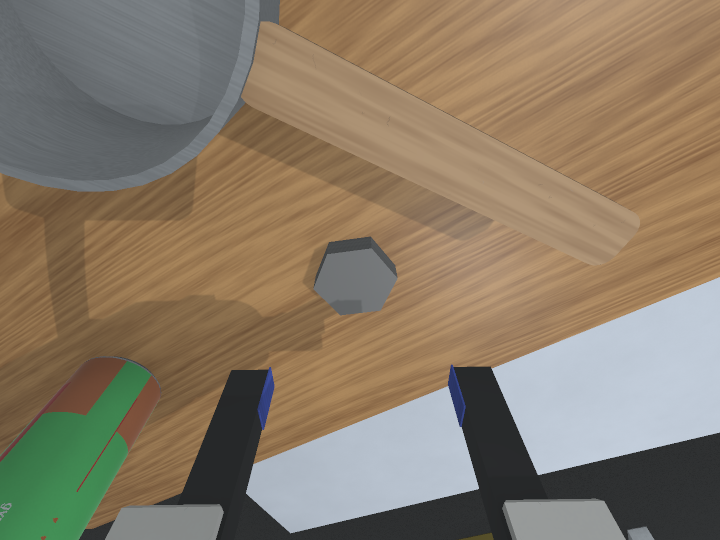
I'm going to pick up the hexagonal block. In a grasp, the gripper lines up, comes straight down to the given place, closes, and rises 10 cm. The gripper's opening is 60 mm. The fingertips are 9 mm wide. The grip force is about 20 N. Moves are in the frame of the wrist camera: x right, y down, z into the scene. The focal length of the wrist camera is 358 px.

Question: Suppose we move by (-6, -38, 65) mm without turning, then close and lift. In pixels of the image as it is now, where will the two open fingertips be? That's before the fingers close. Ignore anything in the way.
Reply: (290, 266) and (405, 265)

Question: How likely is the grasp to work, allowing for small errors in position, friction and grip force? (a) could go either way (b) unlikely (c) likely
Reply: a
